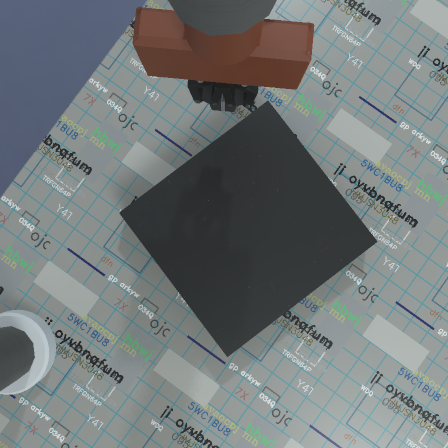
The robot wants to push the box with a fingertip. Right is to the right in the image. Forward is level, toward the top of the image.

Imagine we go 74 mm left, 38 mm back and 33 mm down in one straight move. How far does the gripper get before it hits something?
All the way
